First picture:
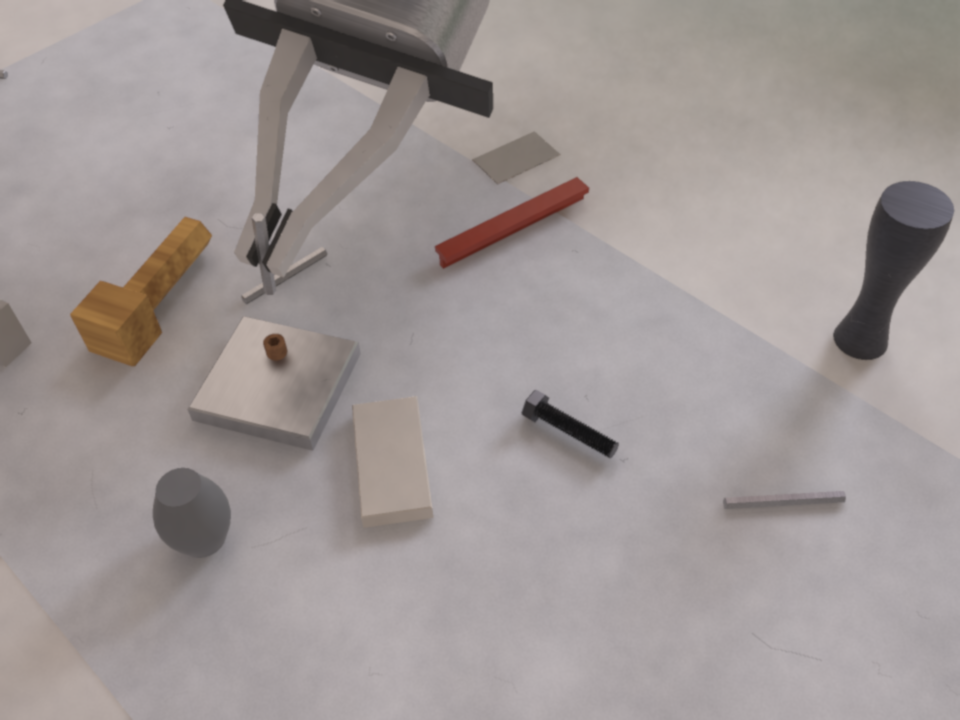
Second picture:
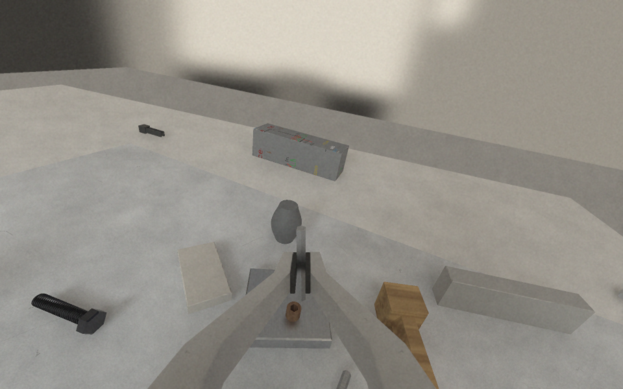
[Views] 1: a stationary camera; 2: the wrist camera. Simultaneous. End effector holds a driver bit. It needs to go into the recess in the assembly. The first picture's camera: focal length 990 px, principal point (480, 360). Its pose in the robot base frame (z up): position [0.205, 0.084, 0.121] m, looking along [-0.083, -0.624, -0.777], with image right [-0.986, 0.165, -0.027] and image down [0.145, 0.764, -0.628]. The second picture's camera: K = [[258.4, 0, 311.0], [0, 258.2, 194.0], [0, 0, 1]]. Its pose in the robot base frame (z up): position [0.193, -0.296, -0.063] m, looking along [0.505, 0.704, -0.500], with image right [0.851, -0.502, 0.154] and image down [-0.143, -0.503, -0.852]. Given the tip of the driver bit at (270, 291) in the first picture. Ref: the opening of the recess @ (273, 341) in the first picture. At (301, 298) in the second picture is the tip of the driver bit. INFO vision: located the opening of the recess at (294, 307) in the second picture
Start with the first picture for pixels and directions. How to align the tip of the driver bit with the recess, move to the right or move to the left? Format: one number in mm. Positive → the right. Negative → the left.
-4.5

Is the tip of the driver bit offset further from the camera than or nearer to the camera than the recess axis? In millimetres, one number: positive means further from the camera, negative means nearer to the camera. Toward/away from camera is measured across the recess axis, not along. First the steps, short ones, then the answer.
The first picture: lower end at (270, 291), recess at (273, 341)
The second picture: lower end at (301, 298), recess at (294, 307)
Let g be the gap along the axis, d the offset away from the first picture's camera, and s the offset to the right in the first picture
s ≈ 4.5 mm
In the first picture it looks 21.3 mm out along the axis: 0.67 g + 0.74 d - 0.01 s = 21.3
In the second picture it looks 5.7 mm out along the axis: 0.59 g - 0.56 d - 0.59 s = 5.7
Solving: g = 22.3 mm, d = 8.6 mm
Answer: 8.6

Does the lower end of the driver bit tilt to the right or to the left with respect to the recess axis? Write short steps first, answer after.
Lower end at (270, 291)
30 mm back along its center line: (262, 246)
If it were straight, that would be at (255, 240)
The difference has a component of 5.0 px to the right
At about 2.51 px/mm, that's 5.0 / 2.51 = 2.0 mm
Its back end leans asin(2.0 / 30) = 4° that way, so its lower end points to the left
Answer: left

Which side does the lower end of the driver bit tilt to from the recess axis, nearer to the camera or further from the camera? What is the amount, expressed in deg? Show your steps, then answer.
If it were straight, the driver bit would be seen about 45° from end-on
It's seen about 37° from end-on
Its back end leans 45 - 37 = 8° nearer to the camera, so its lower end points further from the camera
Answer: further, 8°

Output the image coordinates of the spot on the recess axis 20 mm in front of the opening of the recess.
(264, 311)

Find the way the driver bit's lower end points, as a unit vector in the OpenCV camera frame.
[-0.08, 0.54, 0.84]

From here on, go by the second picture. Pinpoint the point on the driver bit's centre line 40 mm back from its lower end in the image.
(301, 241)

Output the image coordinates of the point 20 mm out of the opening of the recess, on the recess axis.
(298, 287)

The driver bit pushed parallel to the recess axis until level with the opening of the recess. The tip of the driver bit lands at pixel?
(296, 321)

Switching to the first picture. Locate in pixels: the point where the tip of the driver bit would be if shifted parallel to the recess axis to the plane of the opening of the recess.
(279, 325)

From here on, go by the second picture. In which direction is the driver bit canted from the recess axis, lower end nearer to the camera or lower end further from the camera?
nearer

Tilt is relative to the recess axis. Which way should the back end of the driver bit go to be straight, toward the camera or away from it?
Toward the camera, by 3°.
